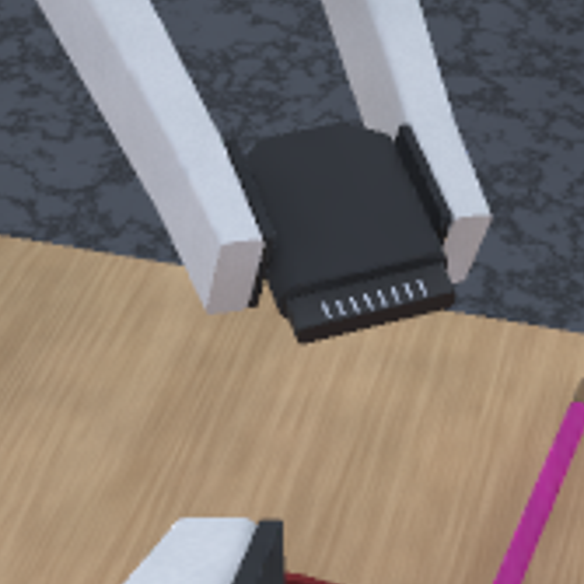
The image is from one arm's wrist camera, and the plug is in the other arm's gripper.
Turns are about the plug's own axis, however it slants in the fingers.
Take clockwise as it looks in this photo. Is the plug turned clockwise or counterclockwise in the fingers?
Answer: Counterclockwise

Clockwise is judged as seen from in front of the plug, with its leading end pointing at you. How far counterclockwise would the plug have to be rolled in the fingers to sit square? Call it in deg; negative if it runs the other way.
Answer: -10
